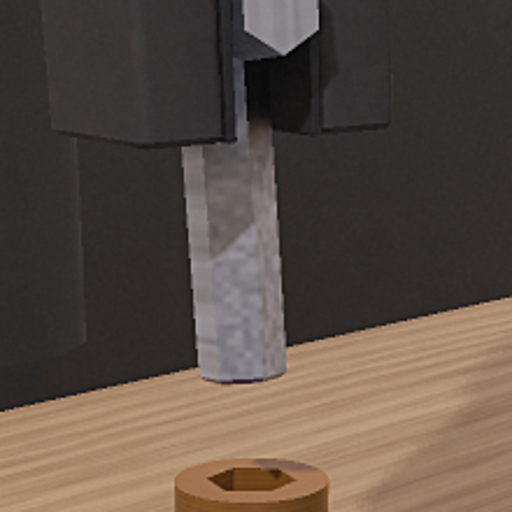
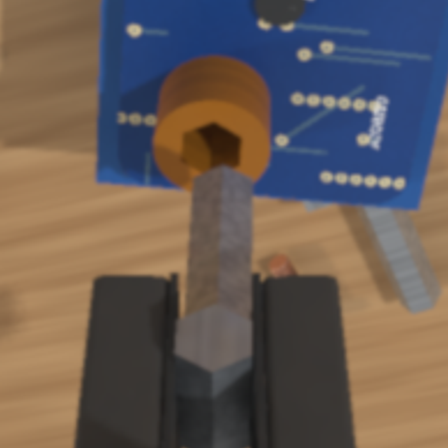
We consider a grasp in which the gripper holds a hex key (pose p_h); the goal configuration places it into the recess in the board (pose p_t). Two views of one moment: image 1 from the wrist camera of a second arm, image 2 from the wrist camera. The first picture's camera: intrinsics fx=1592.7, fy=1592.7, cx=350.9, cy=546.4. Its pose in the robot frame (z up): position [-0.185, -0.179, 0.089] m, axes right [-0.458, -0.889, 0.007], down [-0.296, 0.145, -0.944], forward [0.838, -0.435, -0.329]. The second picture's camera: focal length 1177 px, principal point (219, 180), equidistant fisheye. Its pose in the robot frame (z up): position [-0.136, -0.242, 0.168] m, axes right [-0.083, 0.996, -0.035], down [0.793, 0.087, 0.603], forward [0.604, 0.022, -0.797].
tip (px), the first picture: (243, 379)
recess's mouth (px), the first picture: (251, 479)
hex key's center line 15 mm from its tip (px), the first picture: (232, 219)
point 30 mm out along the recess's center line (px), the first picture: (247, 171)
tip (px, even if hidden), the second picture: (223, 187)
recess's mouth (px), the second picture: (211, 149)
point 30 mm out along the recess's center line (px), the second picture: (200, 307)
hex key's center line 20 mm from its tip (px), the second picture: (218, 312)
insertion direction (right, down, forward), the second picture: [0.04, -0.60, 0.80]
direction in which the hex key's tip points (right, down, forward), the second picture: [0.03, -0.68, 0.73]
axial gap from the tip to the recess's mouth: 11 mm
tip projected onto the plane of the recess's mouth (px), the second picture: (225, 136)
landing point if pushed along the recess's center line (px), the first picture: (245, 487)
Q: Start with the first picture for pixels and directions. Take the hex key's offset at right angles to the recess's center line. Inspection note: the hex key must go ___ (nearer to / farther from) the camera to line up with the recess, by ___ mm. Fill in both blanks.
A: Farther from, 3 mm
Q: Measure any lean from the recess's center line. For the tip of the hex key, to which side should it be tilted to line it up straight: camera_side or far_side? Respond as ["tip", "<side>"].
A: ["tip", "far_side"]
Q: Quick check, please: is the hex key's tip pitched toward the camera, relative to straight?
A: Yes
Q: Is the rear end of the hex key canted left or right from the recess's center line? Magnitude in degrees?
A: 3° left
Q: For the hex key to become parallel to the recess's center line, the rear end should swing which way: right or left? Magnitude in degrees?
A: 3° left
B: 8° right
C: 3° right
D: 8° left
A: C
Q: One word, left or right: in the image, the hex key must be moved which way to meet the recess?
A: right
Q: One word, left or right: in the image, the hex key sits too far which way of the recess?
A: left
